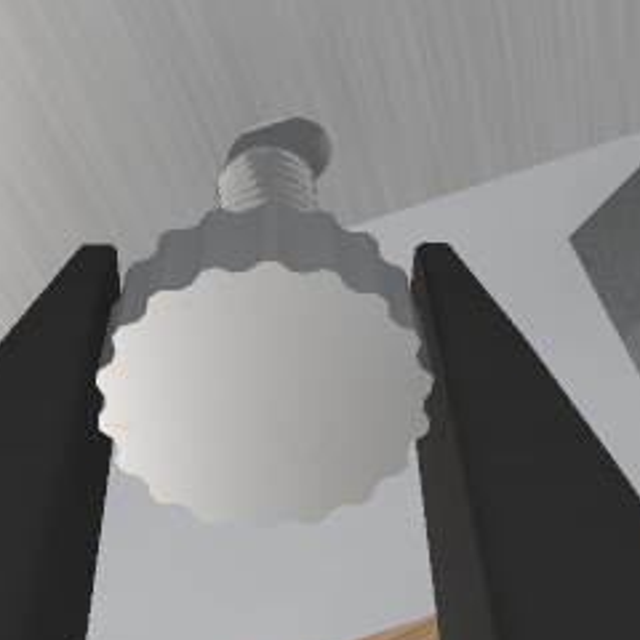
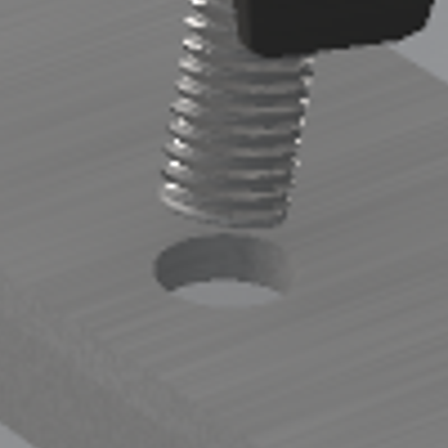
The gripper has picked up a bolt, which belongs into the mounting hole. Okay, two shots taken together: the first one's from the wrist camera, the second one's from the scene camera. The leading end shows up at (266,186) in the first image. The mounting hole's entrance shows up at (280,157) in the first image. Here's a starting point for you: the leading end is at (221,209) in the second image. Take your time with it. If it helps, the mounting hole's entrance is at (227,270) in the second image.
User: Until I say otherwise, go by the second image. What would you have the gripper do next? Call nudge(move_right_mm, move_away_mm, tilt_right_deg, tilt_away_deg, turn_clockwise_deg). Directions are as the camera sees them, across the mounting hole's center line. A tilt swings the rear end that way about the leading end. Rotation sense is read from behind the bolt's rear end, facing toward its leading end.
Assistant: nudge(0.7, -2.4, -8, -14, 0)
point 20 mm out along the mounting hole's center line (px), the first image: (314,291)
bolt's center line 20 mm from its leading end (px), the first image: (265,299)
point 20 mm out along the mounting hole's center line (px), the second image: (232,67)
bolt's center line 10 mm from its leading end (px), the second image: (240,100)
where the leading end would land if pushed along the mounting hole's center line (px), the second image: (220,256)
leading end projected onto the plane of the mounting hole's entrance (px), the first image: (260,157)
